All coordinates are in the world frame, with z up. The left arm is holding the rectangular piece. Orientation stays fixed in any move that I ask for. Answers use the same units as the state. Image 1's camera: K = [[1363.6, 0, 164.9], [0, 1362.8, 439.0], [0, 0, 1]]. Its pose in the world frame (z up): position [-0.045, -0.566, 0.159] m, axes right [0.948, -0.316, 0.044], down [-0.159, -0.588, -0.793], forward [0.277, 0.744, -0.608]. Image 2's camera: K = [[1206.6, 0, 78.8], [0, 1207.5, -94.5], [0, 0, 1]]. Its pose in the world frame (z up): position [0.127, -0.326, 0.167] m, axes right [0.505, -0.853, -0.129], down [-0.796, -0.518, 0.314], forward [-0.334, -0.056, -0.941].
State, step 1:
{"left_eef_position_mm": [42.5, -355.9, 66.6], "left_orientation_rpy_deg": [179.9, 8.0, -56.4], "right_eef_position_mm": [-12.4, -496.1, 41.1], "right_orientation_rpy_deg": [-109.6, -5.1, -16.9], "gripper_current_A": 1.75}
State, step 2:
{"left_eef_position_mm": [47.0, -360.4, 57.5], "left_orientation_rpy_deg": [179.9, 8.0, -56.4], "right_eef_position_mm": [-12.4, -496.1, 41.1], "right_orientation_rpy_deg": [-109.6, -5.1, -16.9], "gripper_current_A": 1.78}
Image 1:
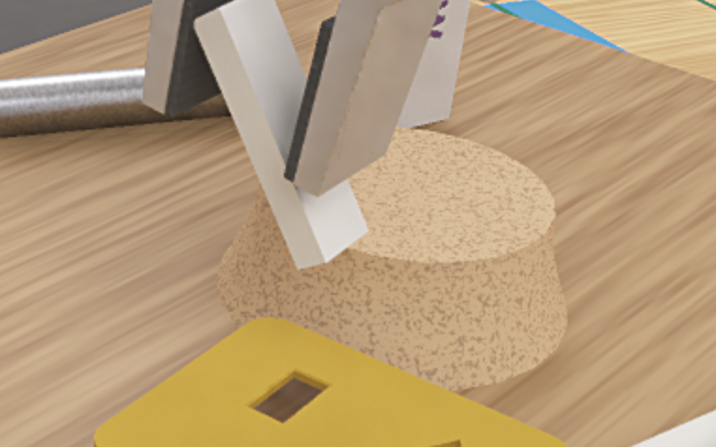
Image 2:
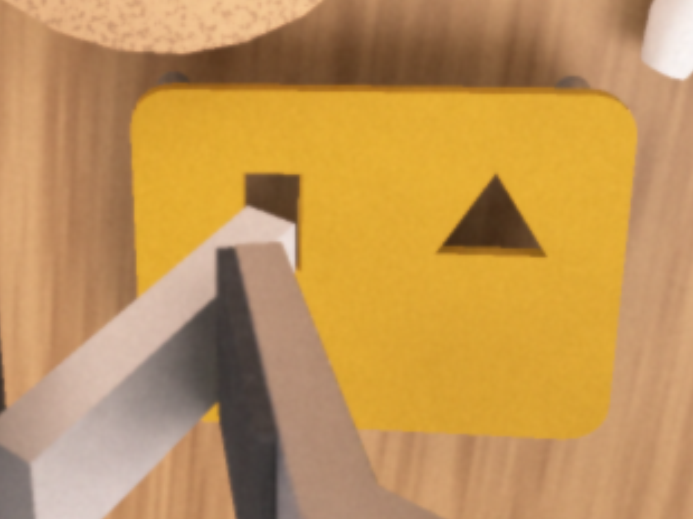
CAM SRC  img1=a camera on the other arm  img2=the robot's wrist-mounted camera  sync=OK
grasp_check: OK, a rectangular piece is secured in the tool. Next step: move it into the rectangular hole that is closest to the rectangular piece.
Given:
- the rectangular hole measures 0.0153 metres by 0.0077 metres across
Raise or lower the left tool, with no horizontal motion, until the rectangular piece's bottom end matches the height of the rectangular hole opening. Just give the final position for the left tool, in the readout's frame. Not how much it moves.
[47.0, -360.4, 32.0]

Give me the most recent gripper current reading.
1.78 A
